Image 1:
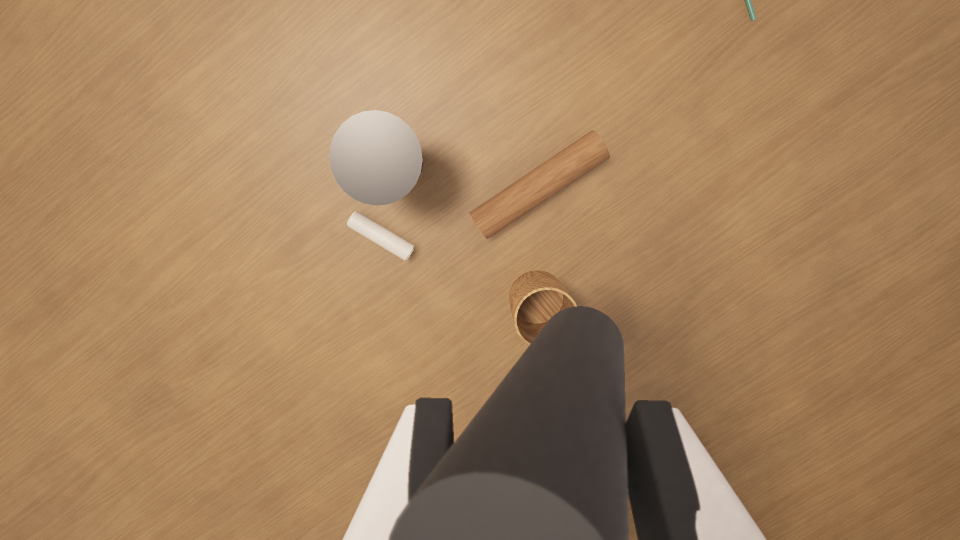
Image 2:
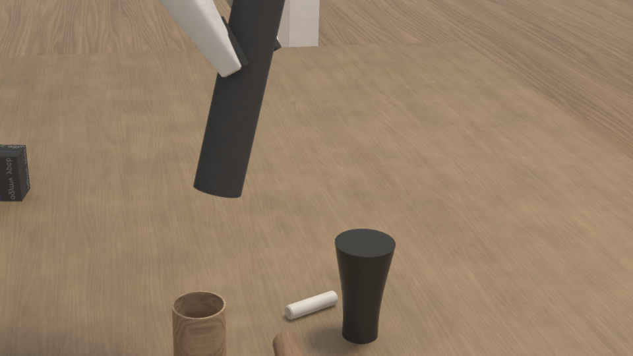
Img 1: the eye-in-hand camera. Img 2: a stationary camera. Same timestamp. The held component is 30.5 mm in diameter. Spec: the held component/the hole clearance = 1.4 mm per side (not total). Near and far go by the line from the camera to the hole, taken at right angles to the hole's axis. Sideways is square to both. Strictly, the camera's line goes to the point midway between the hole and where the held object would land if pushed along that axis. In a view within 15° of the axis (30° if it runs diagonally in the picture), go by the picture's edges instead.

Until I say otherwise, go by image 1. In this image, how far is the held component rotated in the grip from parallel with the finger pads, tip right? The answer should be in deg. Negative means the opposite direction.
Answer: 16
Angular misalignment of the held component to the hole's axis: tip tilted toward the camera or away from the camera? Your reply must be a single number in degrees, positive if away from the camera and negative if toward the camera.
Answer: 13
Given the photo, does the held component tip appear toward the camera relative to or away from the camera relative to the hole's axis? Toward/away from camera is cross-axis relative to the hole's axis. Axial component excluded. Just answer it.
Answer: toward
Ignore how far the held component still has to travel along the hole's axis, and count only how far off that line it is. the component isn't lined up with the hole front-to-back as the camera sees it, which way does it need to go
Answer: back, away from the camera
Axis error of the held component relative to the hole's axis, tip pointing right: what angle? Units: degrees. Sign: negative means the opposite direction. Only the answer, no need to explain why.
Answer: 11
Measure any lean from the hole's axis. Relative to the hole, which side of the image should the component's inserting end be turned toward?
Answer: Left
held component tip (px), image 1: (581, 346)
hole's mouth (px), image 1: (546, 319)
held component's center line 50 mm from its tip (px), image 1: (566, 390)
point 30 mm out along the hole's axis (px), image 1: (555, 336)
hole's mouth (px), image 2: (198, 304)
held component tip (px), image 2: (217, 190)
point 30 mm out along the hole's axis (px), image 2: (197, 265)
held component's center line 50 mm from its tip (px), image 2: (234, 113)
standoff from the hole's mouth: 87 mm
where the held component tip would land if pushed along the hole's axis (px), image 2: (219, 310)
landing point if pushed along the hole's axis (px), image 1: (548, 291)
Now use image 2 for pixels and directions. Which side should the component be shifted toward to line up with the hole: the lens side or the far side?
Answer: the far side
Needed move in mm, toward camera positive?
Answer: -8 mm
